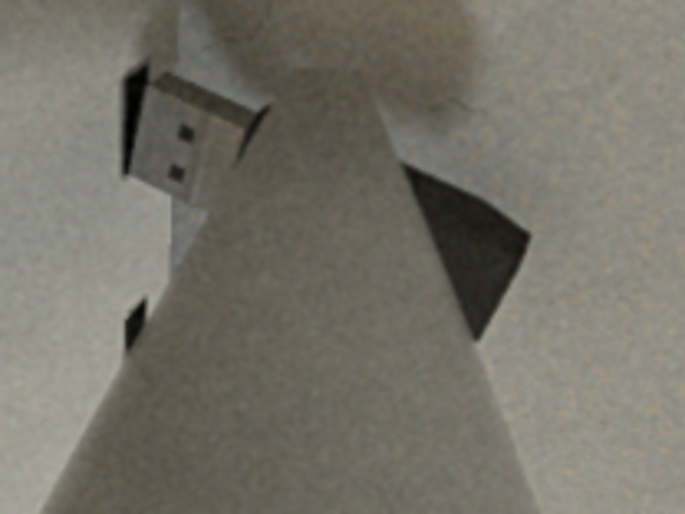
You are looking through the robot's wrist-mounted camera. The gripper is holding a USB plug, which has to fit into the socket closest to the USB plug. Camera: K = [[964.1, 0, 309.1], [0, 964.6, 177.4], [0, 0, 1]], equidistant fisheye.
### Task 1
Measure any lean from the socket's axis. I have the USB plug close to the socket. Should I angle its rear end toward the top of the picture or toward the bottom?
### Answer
Top
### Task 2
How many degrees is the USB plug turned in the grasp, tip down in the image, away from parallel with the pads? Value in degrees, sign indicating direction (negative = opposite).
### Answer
-14
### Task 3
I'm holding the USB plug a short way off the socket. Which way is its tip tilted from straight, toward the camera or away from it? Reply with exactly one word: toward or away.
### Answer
toward
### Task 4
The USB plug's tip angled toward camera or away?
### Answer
toward
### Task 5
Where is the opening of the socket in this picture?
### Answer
(136, 120)
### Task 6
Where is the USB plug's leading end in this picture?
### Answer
(145, 123)
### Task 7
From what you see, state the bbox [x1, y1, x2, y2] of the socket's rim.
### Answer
[123, 61, 149, 176]
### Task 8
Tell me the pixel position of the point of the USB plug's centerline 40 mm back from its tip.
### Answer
(483, 280)
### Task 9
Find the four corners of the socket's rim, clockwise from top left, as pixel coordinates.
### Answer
(124, 79), (149, 61), (146, 157), (123, 176)
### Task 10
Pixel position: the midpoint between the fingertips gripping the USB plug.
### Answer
(320, 187)
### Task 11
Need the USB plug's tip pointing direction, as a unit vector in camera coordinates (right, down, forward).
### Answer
[-0.90, -0.41, 0.14]
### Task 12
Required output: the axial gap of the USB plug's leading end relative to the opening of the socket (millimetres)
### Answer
1.3 mm
